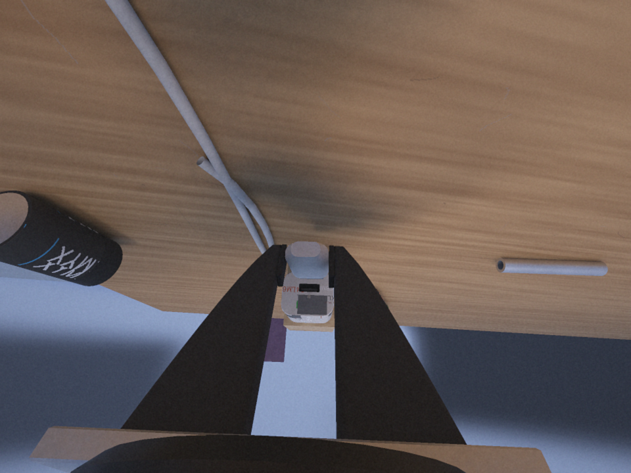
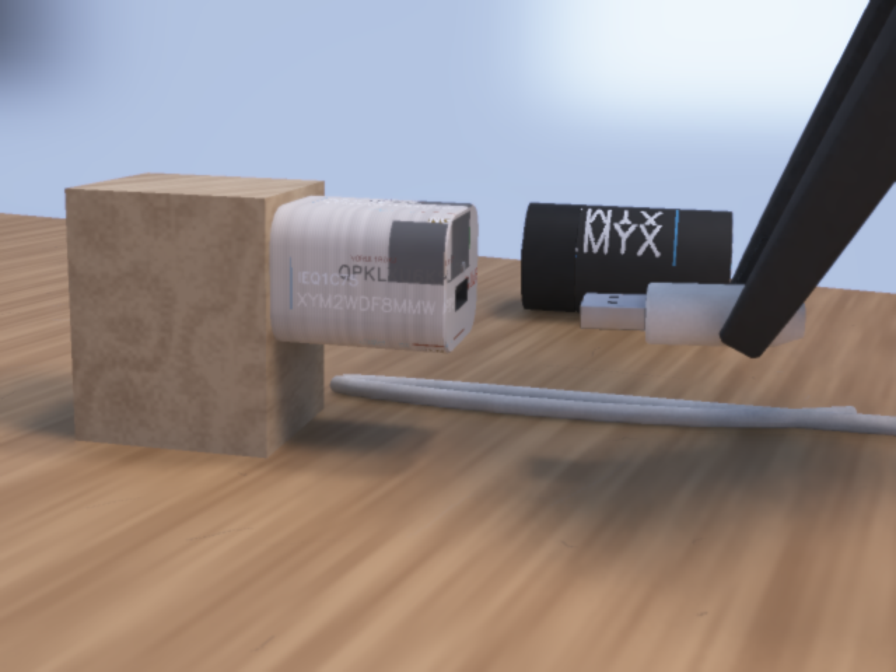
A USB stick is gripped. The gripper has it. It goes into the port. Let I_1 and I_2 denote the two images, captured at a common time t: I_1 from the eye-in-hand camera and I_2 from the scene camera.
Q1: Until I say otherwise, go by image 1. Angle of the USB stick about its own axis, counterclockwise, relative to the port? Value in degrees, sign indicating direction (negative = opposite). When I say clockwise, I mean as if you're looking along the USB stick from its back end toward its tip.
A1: 0

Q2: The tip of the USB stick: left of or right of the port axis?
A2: Right

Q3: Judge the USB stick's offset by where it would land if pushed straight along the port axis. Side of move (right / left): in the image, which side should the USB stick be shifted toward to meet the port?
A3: Left

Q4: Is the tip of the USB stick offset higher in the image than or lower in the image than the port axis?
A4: Higher

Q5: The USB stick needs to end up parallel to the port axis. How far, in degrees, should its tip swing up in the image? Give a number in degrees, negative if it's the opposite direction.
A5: -2

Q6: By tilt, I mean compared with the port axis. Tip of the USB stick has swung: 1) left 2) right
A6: 2

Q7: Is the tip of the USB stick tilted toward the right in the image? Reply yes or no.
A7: yes
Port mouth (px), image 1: (309, 287)
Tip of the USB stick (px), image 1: (311, 274)
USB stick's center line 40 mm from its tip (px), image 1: (305, 249)
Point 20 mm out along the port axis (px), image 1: (307, 279)
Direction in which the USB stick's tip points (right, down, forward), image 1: [0.05, 0.38, 0.92]
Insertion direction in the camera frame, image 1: [0.02, 0.41, 0.91]
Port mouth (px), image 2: (461, 294)
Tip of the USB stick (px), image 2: (582, 310)
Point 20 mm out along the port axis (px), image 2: (564, 300)
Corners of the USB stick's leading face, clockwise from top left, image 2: (585, 292), (584, 315), (579, 329), (580, 305)
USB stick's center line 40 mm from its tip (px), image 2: (802, 317)
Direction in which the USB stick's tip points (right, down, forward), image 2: [-0.98, -0.03, 0.18]
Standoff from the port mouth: 23.7 mm
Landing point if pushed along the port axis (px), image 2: (459, 302)
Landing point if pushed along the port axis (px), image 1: (313, 285)
